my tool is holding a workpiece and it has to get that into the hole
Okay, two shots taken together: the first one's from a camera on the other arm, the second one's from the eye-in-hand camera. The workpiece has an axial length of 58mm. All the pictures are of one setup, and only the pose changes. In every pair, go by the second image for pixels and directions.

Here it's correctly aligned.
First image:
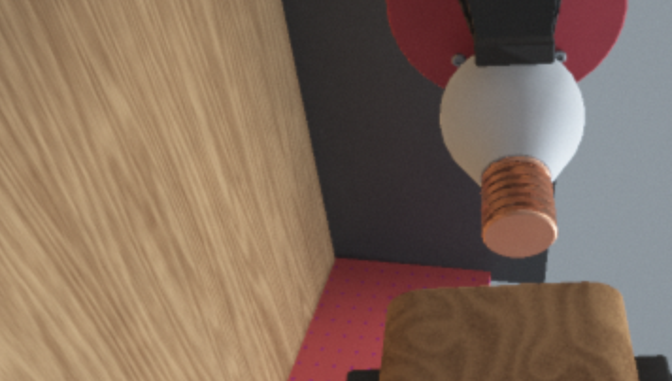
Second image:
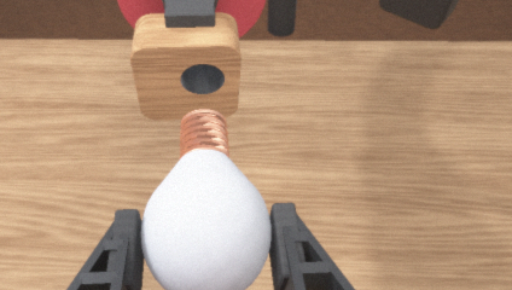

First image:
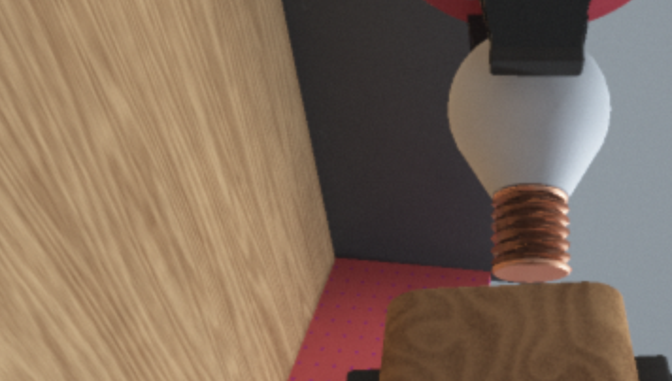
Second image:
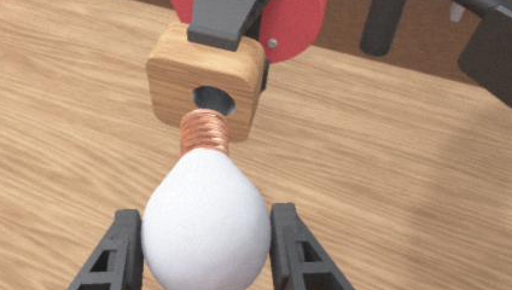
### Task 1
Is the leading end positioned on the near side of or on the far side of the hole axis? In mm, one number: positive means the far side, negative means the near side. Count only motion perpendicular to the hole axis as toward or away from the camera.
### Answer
-1.8

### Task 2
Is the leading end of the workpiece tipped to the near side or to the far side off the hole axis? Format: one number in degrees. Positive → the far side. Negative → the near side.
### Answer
7
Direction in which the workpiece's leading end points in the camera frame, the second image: [-0.05, -0.71, 0.70]
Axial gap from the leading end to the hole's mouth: 11.5 mm
